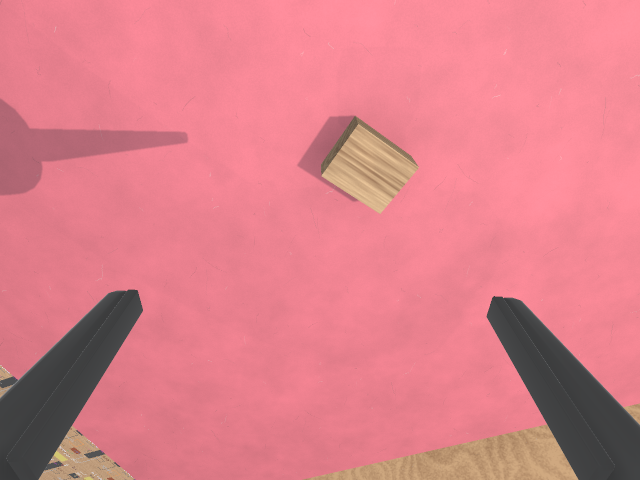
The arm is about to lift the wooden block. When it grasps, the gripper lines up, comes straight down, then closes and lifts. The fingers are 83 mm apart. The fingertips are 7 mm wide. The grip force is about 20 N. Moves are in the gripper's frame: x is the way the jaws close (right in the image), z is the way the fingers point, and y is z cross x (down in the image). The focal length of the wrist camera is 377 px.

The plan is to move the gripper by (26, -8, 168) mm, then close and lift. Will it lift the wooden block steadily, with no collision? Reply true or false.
false
